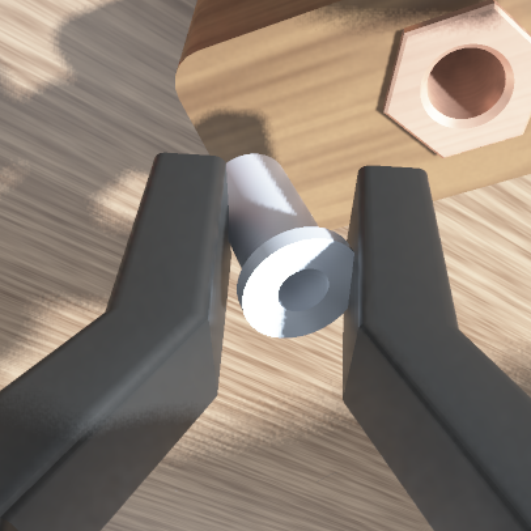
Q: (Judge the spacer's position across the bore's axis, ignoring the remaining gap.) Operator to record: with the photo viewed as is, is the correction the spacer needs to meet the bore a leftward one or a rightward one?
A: Rightward
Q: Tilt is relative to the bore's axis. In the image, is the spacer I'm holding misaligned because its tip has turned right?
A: No
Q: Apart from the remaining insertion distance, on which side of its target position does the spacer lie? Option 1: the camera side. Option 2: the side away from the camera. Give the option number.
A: 2
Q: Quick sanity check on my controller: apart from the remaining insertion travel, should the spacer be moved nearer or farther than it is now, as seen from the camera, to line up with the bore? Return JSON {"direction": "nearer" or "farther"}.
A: {"direction": "nearer"}
